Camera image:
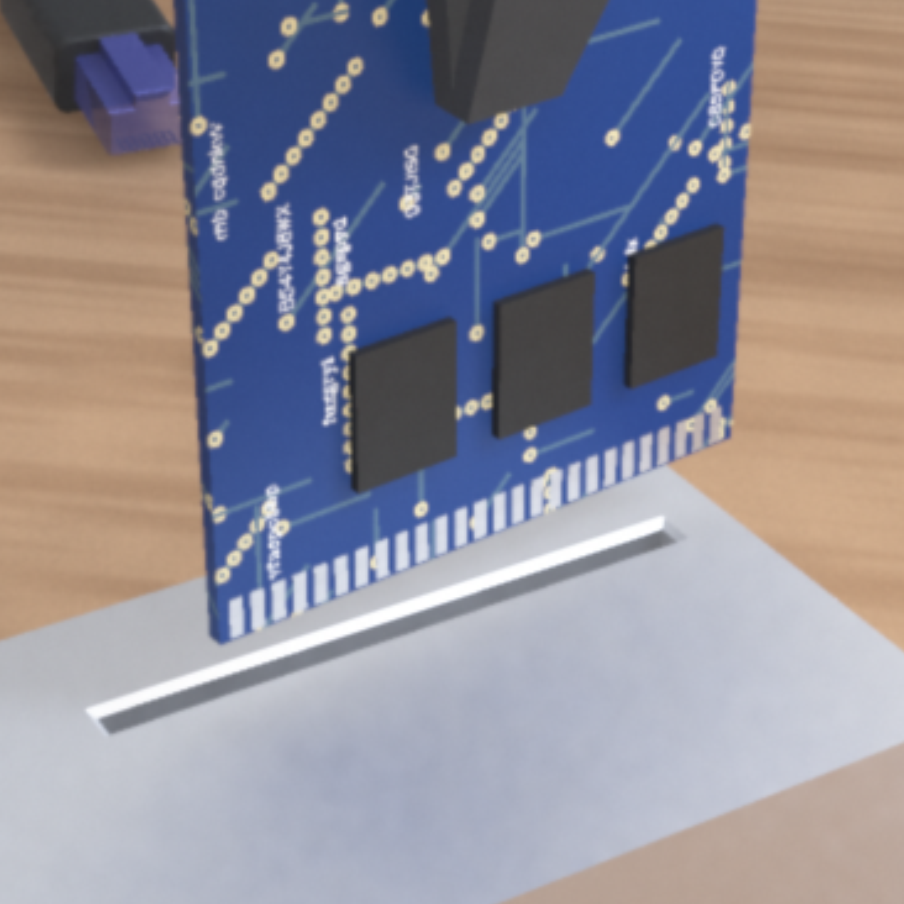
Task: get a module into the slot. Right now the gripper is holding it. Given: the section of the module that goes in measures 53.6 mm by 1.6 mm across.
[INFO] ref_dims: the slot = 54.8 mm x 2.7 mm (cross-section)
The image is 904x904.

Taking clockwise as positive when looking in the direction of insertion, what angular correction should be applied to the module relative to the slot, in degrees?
6°
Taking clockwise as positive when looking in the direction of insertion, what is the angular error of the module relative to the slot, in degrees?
-6°
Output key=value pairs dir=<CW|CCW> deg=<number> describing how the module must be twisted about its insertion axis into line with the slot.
dir=CW deg=6
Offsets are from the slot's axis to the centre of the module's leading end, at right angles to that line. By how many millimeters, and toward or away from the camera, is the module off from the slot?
4.1 mm away from the camera.
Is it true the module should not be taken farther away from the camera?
Yes
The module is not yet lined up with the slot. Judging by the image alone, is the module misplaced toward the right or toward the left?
Toward the right
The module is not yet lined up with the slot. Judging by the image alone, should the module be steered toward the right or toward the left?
Toward the left
